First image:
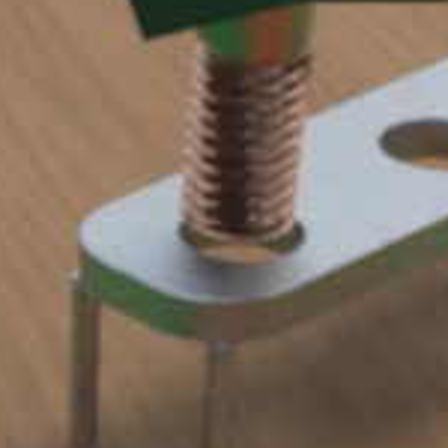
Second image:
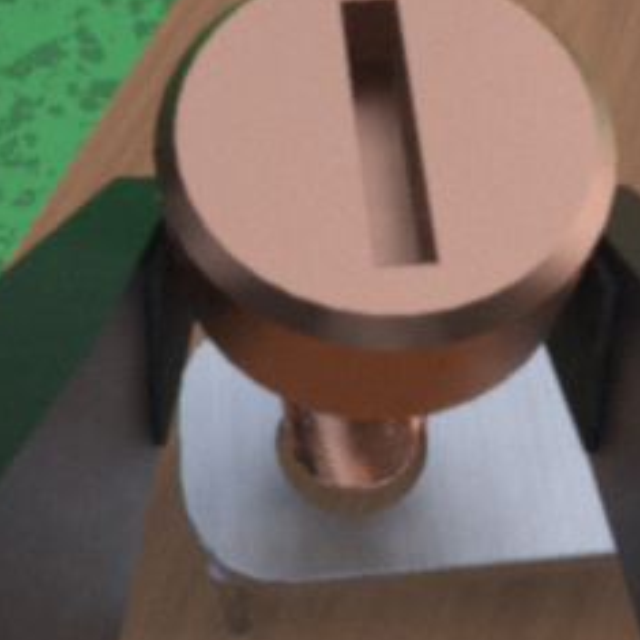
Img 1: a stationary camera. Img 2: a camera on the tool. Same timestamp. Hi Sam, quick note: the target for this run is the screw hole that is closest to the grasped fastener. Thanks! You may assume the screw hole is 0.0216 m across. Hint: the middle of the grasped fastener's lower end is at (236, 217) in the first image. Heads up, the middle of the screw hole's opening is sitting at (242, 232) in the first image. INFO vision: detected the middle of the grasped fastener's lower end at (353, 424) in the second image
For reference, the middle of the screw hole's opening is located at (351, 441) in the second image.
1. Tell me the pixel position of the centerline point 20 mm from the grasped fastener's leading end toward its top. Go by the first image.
(247, 112)
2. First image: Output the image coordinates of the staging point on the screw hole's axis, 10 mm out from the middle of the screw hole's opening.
(244, 178)
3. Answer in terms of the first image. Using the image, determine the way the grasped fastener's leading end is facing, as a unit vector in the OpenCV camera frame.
[-0.08, 0.91, 0.42]
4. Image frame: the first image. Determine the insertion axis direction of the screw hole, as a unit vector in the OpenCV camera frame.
[-0.03, 0.93, 0.36]
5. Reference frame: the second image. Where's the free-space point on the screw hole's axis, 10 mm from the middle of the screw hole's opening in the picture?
(354, 412)
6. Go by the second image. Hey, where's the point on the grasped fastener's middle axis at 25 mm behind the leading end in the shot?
(360, 358)
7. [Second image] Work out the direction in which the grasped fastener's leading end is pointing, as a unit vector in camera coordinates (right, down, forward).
[-0.01, 0.47, 0.88]
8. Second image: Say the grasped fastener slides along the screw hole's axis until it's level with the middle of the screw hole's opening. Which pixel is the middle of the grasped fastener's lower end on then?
(352, 430)
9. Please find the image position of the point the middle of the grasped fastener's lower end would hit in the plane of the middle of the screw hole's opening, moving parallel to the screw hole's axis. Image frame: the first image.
(236, 228)
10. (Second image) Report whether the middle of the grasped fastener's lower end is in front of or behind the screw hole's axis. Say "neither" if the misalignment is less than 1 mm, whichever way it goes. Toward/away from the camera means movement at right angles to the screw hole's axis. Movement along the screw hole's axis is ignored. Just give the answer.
Behind
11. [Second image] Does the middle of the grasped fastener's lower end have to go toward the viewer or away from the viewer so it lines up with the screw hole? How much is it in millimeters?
Toward, 1.6 mm
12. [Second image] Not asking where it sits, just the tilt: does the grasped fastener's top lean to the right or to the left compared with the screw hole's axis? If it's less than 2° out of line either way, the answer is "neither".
neither
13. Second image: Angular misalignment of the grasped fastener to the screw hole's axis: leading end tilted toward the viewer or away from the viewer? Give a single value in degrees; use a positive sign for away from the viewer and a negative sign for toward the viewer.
4
